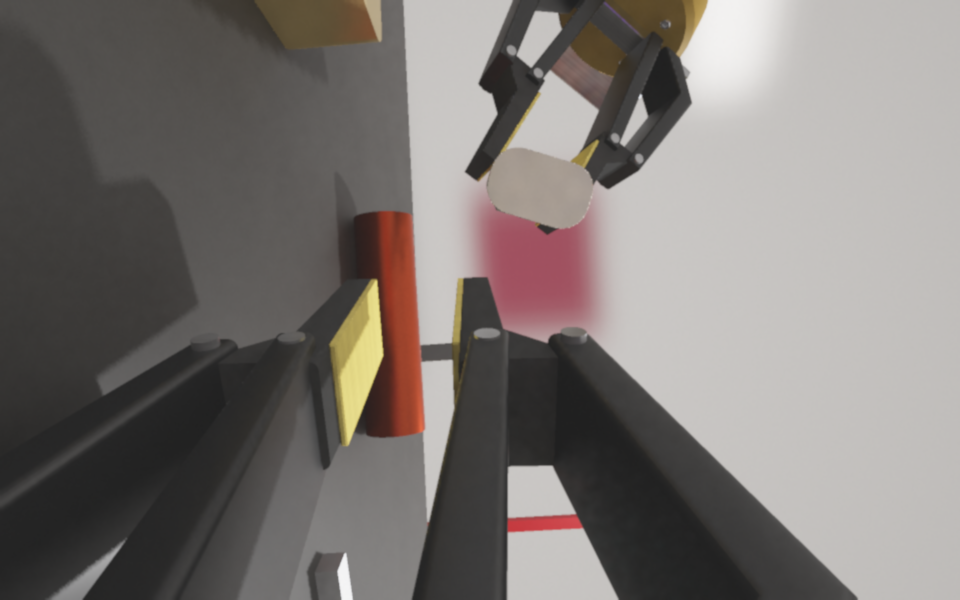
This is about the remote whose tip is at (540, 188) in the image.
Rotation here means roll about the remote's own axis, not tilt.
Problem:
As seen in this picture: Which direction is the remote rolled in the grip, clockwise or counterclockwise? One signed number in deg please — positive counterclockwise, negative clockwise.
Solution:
20

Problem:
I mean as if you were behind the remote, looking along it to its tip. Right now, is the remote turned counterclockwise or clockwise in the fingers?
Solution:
Clockwise

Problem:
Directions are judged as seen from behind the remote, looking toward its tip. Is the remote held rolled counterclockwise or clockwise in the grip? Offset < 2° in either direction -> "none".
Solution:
Clockwise

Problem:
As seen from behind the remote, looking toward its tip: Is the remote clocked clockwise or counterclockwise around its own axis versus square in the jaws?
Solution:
Clockwise
